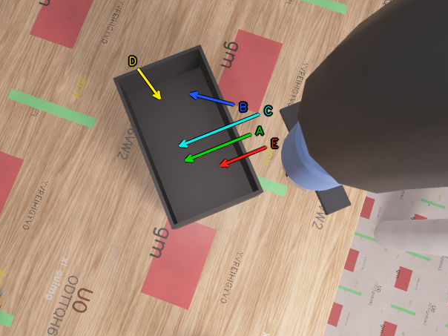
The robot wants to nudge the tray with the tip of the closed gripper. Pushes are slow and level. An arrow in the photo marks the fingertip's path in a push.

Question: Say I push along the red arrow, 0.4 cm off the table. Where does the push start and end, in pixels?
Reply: From (265, 147) to (221, 165)

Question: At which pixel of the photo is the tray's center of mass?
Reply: (188, 140)

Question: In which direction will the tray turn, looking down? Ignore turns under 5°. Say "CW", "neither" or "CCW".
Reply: CW
